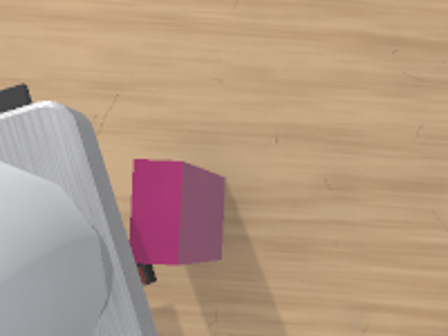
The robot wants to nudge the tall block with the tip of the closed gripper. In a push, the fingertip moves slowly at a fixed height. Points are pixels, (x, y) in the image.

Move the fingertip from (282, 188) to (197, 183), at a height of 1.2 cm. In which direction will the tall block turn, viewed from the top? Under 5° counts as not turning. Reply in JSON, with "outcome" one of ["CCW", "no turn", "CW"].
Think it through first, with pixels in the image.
In the image, it goes mostly left.
The center of mass is at (182, 215). Projected to the push's height, it's at (199, 217).
The push's line passes above the center of mass.
Pushing left, above the center of mass, turns it counterclockwise.
Answer: {"outcome": "CCW"}
